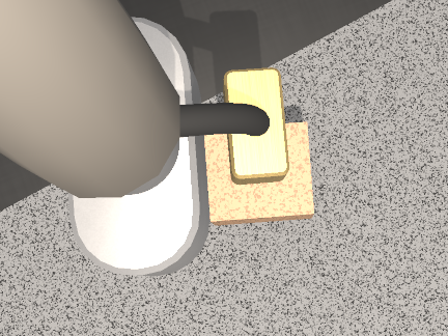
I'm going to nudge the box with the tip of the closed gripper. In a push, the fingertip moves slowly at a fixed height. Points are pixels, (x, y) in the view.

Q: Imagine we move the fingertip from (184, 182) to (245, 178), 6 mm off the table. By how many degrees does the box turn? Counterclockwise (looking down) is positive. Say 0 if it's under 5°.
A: 0
